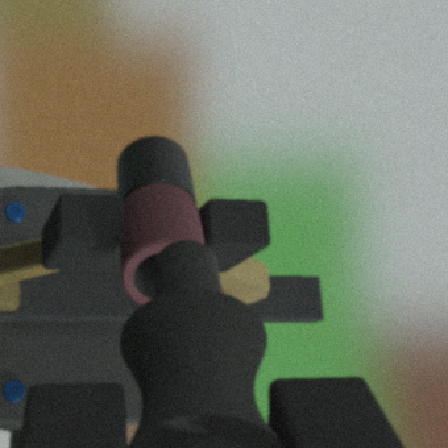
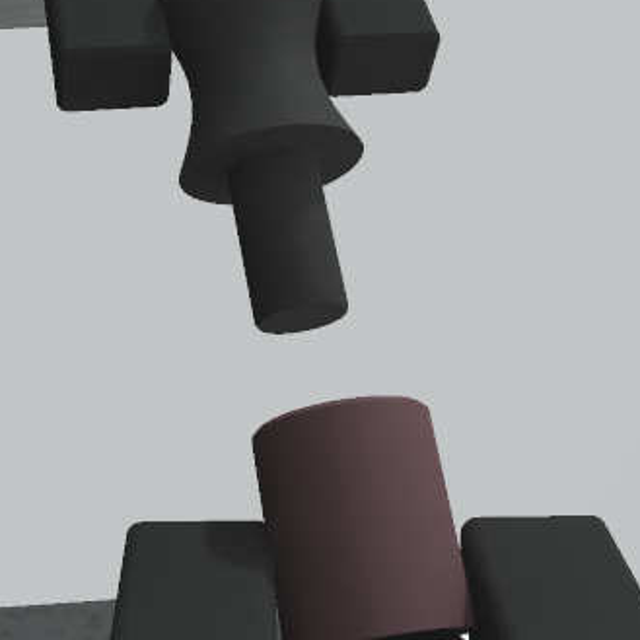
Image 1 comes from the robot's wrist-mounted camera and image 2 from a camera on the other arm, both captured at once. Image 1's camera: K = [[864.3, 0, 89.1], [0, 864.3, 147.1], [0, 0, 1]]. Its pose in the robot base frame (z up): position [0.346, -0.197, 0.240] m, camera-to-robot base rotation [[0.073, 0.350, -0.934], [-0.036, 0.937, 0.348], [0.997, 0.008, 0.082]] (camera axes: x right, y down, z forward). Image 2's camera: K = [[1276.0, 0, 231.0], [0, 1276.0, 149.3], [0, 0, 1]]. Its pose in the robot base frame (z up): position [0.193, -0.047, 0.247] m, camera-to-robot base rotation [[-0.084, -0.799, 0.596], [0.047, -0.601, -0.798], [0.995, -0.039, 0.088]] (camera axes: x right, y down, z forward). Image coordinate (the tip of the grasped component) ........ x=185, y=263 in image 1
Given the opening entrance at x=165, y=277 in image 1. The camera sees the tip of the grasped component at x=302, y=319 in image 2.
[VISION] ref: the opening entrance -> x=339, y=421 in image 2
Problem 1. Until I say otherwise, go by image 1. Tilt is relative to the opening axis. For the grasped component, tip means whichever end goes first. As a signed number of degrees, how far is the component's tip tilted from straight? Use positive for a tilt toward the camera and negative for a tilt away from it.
+2°

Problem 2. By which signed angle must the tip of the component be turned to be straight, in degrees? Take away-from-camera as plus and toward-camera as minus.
+2°

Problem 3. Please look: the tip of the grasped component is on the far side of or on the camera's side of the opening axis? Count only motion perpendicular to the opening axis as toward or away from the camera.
camera's side

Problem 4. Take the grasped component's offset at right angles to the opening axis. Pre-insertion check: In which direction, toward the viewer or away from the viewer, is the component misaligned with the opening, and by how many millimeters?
Toward the viewer, 11.8 mm

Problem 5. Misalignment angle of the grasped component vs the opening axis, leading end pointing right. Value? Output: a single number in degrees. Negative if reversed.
+2

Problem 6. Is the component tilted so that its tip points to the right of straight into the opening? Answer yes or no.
yes

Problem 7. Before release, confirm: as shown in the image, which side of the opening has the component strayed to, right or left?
Right

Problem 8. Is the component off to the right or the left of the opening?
It's off to the right.
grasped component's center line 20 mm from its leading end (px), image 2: x=260, y=114
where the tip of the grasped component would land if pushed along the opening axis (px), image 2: x=327, y=459
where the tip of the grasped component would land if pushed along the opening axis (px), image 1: x=177, y=210

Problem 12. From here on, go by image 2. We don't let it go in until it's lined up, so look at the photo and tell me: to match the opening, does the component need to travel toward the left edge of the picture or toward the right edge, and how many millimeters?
Toward the right edge, 1.4 mm

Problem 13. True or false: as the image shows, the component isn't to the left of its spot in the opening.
False
